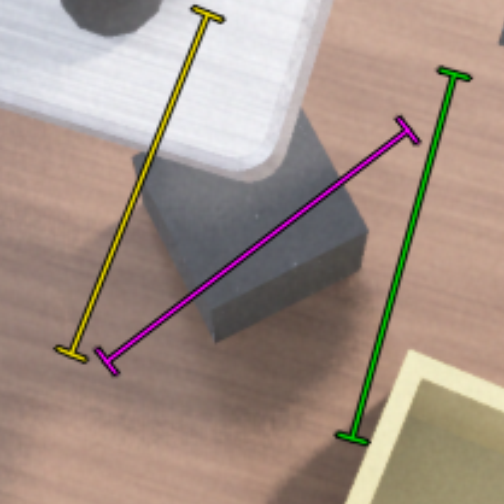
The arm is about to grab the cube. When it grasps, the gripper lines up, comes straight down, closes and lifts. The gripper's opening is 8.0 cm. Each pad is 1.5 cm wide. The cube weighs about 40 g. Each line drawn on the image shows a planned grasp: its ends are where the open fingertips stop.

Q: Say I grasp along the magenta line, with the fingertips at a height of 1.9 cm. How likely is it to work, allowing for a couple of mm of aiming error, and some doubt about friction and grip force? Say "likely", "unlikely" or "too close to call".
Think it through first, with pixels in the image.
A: Open fingertips: (106, 361) and (407, 130)
Way in: clear.
The fingers overlap it by 1.6 cm from their tips.
Width at the pads: 3.8 cm
Once gripped, the pads press on it about 10° from head-on.
Weight: about 40 g
Center of mass: (250, 215), 0.6 cm horizontally from the middle of where it's gripped
The pads can hold that.
Answer: likely
